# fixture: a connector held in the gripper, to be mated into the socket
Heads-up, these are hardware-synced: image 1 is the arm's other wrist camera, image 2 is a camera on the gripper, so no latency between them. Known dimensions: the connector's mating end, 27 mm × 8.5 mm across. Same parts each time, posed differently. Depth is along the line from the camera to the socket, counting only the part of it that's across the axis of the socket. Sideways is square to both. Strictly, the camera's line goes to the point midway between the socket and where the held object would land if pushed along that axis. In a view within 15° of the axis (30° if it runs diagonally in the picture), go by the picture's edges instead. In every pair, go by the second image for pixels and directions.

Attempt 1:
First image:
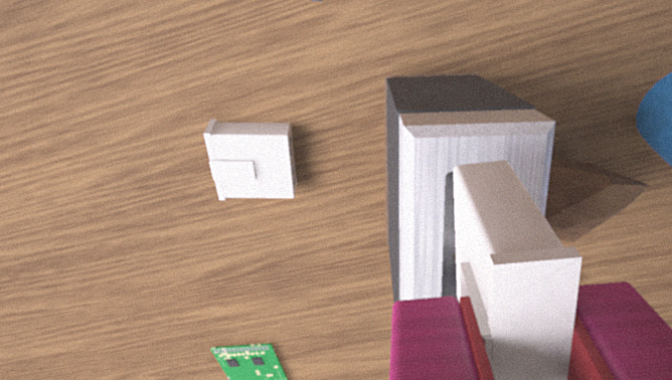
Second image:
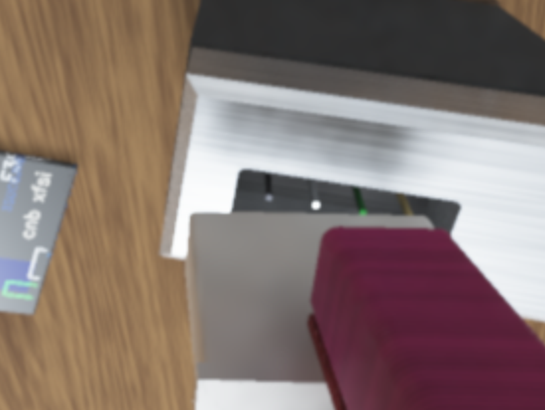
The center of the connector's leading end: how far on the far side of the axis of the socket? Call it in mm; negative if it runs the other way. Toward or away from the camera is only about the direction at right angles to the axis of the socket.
-2.3

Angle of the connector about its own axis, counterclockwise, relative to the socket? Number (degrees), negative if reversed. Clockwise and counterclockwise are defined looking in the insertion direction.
5

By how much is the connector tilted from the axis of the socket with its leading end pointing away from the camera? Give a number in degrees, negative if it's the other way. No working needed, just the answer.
-3

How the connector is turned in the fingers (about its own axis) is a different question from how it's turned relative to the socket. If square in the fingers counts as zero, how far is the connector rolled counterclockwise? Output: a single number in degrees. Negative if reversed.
0
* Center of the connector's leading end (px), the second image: [303, 243]

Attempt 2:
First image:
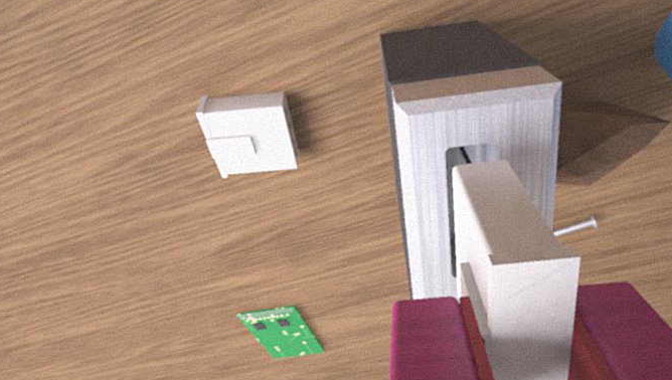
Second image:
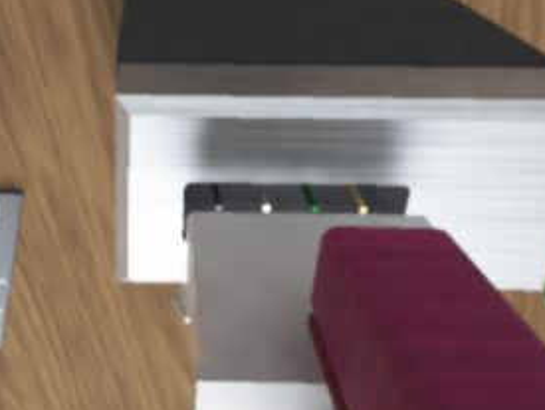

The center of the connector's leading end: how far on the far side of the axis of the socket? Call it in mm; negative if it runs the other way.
0.1

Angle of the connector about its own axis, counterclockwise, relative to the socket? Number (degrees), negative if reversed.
0

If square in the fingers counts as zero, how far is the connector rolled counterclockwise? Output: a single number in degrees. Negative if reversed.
1
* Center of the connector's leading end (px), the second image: [303, 243]

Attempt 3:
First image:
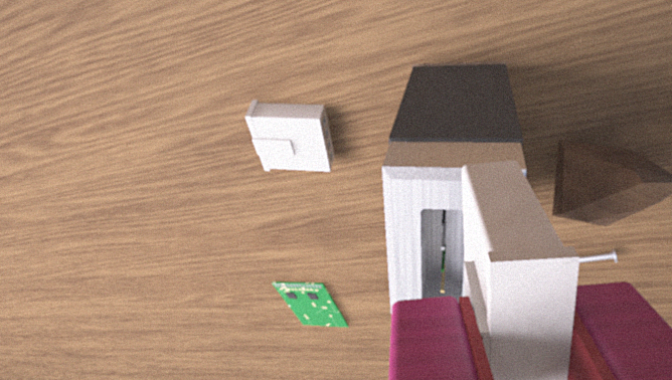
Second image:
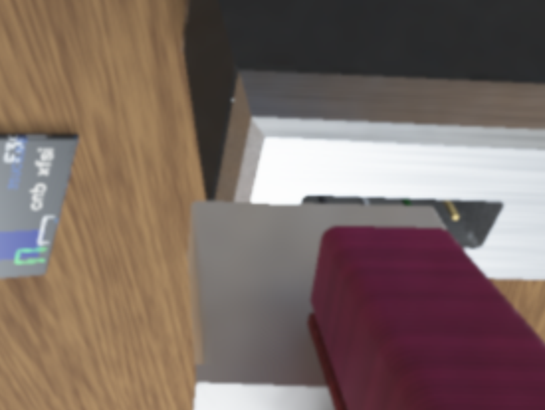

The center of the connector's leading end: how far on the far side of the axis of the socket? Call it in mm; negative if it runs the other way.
-15.3

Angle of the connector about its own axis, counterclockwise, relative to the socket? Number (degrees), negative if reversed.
3

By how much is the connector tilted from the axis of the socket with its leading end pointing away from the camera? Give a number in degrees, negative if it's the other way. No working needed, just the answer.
8

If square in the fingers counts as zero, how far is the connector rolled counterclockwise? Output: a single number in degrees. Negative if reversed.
0
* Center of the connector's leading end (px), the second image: [307, 233]

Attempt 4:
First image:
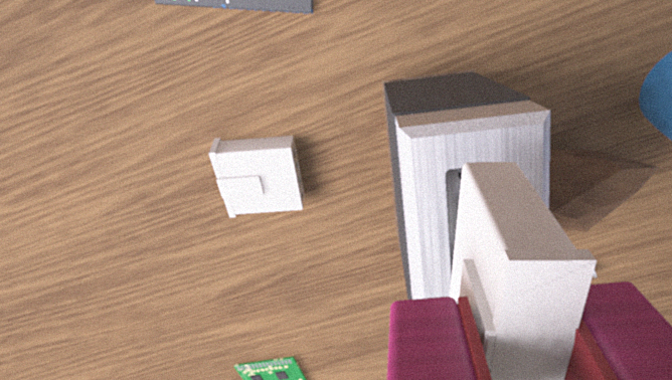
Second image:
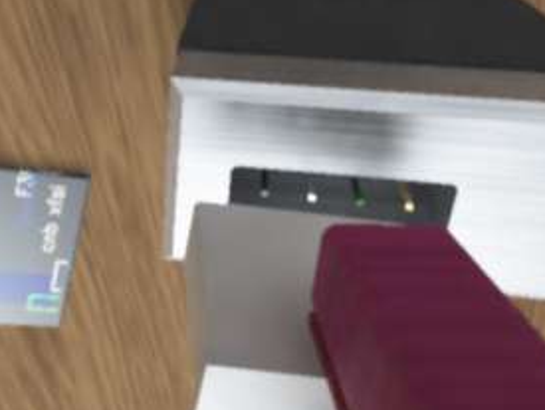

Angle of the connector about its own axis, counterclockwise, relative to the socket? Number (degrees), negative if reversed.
-6

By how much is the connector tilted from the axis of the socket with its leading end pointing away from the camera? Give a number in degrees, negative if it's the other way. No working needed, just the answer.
-3

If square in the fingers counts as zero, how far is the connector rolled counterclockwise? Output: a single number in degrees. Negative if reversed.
-6
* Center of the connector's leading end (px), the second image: [303, 243]

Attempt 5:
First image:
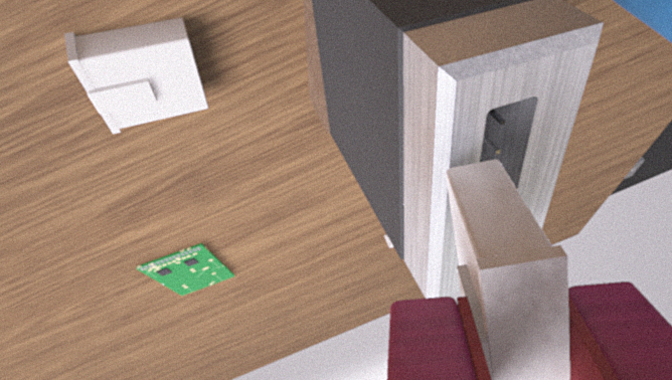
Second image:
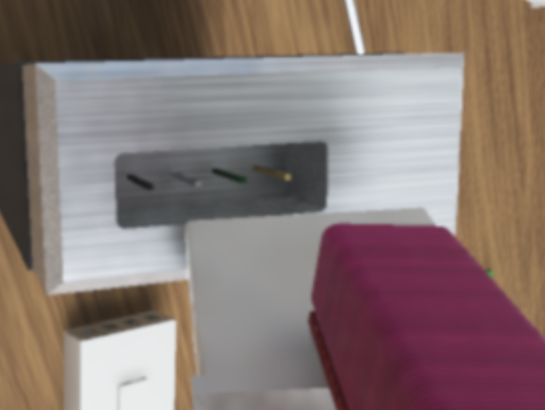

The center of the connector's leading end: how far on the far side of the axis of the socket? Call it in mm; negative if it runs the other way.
9.1

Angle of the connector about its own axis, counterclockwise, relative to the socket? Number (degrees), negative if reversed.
5

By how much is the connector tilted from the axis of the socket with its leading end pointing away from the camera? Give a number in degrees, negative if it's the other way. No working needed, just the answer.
7

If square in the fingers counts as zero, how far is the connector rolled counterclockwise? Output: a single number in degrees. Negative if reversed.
5
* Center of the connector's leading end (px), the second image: [303, 244]

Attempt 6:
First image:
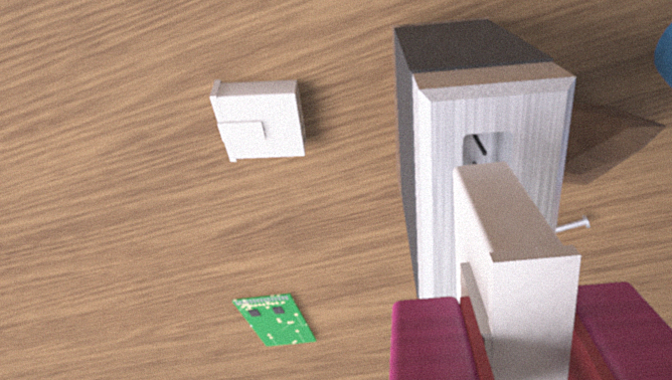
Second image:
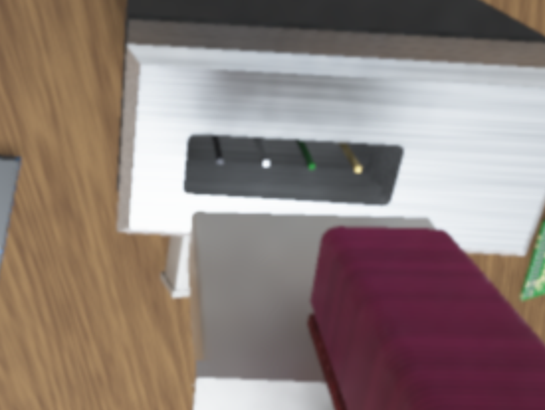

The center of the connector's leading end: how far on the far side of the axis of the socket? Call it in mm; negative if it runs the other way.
3.1

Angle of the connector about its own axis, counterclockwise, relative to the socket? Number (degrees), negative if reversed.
2

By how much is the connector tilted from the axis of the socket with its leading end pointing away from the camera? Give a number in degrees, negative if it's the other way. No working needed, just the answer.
0

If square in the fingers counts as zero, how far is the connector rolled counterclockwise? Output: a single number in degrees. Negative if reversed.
0
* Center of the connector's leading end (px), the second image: [305, 243]
